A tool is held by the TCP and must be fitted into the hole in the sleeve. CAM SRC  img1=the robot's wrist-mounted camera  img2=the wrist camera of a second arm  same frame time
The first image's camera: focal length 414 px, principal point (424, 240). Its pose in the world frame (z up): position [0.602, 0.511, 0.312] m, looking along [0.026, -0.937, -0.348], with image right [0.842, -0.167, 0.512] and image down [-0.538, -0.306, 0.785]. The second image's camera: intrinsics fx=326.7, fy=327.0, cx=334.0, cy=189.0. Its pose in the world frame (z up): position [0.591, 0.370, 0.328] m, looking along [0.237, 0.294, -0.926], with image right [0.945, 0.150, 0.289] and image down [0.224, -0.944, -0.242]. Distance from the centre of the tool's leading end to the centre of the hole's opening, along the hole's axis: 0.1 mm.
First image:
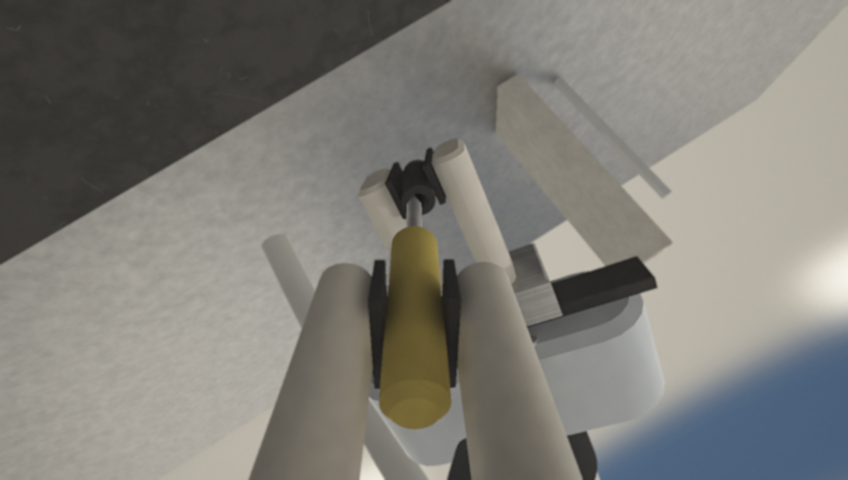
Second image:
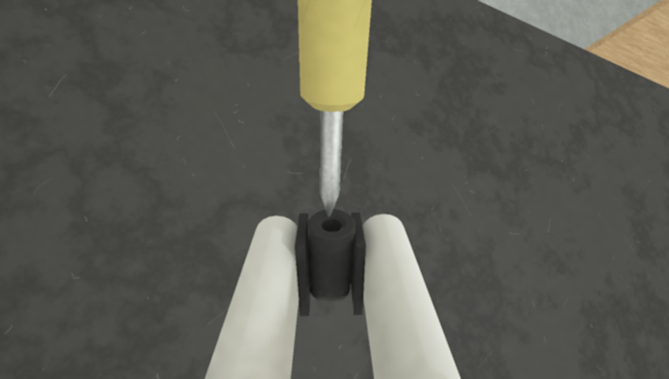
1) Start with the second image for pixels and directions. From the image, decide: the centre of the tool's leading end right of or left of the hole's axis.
Left
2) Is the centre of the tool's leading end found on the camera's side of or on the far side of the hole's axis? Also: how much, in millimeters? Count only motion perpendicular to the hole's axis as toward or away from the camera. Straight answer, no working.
2.3 mm to the far side
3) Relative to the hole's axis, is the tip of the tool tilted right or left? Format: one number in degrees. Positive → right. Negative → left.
0.0
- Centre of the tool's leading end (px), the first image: (413, 196)
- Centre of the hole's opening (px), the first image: (418, 201)
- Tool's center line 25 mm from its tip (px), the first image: (414, 236)
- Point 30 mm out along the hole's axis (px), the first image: (420, 251)
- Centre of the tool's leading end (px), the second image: (329, 215)
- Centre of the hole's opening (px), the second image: (331, 222)
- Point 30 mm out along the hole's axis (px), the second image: (335, 98)
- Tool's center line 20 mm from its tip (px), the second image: (330, 141)
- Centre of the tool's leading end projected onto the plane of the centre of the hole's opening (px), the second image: (328, 216)
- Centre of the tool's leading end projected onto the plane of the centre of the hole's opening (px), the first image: (413, 196)
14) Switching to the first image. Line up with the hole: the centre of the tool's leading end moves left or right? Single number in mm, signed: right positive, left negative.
1.5
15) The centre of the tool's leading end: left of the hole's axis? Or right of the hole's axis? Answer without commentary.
Left
